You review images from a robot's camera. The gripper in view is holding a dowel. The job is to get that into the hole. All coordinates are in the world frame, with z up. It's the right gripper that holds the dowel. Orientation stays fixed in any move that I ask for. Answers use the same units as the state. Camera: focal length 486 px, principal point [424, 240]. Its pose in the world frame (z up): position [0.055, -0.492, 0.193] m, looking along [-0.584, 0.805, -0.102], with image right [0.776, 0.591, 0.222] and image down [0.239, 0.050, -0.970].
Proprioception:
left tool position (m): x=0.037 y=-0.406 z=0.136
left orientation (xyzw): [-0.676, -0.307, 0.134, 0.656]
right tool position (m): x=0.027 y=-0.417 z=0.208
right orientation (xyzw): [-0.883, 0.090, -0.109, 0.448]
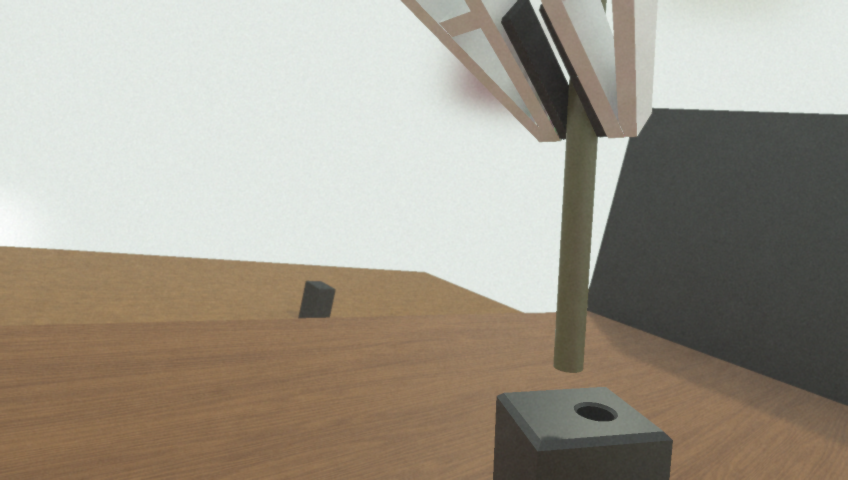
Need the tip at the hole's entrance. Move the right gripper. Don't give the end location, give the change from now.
x=0.005 y=0.004 z=-0.006
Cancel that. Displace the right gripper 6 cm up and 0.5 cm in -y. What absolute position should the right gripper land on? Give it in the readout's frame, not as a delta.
x=0.027 y=-0.422 z=0.268
